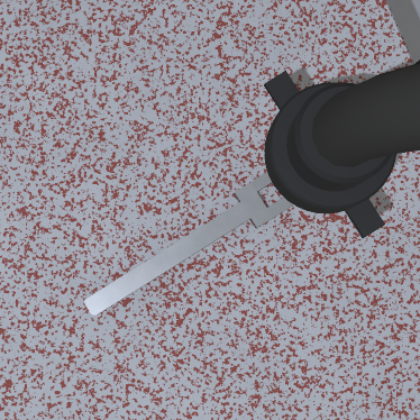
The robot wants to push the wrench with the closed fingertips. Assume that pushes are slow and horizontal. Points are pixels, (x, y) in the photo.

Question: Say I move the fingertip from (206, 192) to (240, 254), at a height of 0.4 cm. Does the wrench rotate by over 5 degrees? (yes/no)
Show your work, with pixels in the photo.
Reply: In the photo, it goes mostly down.
The center of mass is at (194, 242).
The push's line passes right of the center of mass.
Pushing down, right of the center of mass, turns it clockwise.
Answer: yes
